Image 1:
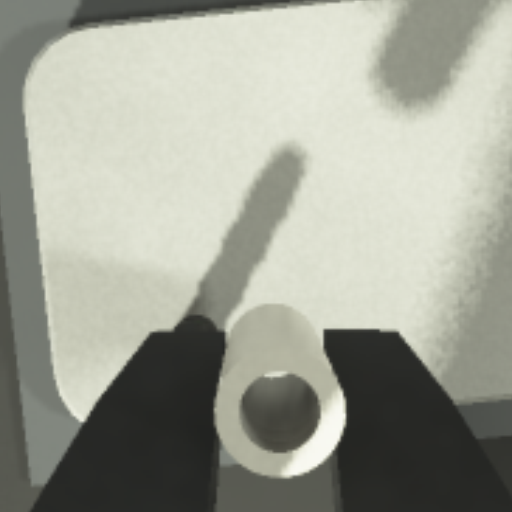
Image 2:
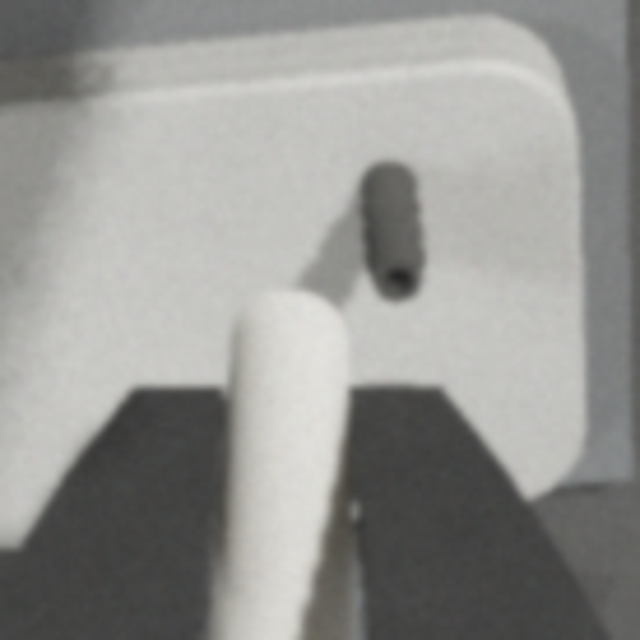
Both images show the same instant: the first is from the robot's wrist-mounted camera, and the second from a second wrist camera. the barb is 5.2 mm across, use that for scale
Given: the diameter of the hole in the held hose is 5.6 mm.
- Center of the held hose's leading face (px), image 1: (272, 349)
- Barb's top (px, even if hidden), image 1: (188, 350)
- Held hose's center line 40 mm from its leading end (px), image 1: (278, 403)
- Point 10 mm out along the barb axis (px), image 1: (182, 359)
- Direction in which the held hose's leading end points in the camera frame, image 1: [-0.02, -0.05, 1.00]
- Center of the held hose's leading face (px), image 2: (288, 340)
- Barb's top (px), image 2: (397, 281)
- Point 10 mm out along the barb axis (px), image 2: (404, 349)
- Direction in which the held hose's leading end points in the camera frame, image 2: [0.00, -0.52, 0.85]
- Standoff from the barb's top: 7.4 mm
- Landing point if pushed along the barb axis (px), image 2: (288, 290)
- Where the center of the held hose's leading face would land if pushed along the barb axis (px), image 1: (272, 342)

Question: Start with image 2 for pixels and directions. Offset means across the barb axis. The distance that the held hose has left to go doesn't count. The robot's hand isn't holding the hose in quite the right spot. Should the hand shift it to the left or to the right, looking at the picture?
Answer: It should shift it to the right.

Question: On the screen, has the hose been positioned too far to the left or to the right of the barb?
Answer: It has been positioned too far to the left.

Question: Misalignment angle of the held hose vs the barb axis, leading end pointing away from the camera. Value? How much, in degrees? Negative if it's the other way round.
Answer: 1

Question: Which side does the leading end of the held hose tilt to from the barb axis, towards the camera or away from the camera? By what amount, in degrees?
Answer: Away, 1 deg

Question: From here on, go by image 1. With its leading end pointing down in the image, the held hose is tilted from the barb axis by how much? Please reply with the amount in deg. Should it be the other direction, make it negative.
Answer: -1

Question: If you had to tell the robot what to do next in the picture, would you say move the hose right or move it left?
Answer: I'd say move it left.
